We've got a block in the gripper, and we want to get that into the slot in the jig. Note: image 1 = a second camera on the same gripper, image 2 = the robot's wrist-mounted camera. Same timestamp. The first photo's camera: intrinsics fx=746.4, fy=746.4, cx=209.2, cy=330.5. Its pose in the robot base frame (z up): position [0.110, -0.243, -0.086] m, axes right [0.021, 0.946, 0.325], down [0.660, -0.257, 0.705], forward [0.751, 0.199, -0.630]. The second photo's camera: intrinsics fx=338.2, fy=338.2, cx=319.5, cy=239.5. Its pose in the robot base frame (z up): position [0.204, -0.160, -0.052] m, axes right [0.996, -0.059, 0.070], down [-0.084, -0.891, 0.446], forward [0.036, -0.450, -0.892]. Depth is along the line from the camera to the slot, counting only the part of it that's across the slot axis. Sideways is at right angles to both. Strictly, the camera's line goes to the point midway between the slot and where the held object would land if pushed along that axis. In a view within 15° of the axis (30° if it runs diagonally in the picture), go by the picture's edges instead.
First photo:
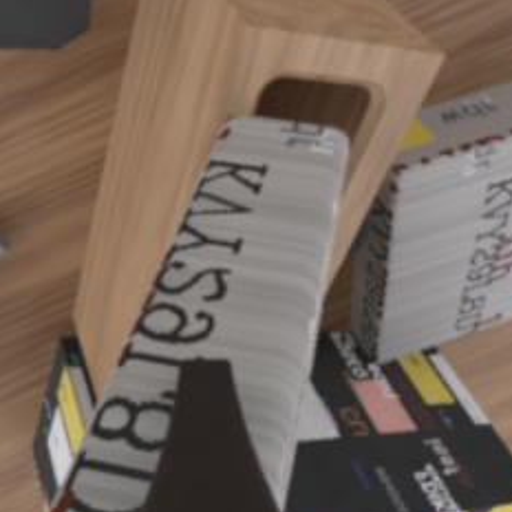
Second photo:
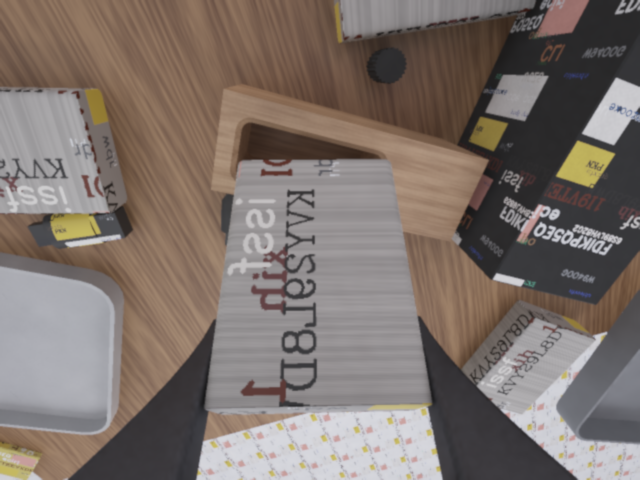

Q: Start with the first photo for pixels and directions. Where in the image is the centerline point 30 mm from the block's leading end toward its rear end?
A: x=241, y=366
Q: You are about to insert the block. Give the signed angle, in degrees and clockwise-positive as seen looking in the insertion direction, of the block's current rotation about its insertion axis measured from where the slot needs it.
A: -15.4°
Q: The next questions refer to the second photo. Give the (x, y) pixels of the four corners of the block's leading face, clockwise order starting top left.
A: x=236, y=159, x=392, y=158, x=382, y=195, x=246, y=196
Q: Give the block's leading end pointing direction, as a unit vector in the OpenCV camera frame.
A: [-0.02, -0.86, 0.51]
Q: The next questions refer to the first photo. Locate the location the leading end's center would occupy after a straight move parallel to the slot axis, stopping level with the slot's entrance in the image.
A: x=259, y=232
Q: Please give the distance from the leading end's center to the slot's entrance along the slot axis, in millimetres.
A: 7.0 mm
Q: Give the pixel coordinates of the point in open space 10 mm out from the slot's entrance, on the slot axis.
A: x=293, y=255
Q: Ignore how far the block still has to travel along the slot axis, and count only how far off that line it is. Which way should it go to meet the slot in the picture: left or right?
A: Right
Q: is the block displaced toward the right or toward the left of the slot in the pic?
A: toward the left
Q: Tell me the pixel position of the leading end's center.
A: x=272, y=255
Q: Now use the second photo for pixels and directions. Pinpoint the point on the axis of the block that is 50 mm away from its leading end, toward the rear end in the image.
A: x=316, y=297
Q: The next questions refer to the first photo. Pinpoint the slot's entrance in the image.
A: x=273, y=223
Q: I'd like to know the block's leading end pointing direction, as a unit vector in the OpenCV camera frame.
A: [0.23, -0.68, 0.69]
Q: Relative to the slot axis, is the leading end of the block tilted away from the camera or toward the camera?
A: away
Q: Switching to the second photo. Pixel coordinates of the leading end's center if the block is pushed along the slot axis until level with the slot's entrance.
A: x=314, y=174
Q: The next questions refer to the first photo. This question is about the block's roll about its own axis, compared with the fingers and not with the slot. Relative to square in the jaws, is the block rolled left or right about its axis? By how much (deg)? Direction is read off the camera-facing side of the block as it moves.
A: right, 0.5 degrees
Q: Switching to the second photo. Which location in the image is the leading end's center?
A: x=315, y=178
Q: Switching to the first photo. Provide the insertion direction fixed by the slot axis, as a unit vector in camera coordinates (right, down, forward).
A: [-0.32, -0.71, 0.63]
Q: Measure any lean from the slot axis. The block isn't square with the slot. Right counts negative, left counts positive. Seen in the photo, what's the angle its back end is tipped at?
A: 27.1°
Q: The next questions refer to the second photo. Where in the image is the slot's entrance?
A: x=309, y=167
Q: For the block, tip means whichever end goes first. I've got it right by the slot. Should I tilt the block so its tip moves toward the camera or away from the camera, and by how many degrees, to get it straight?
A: Tip away from the camera, 31.9°
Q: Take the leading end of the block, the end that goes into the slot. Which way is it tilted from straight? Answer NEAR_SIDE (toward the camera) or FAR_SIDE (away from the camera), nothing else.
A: NEAR_SIDE
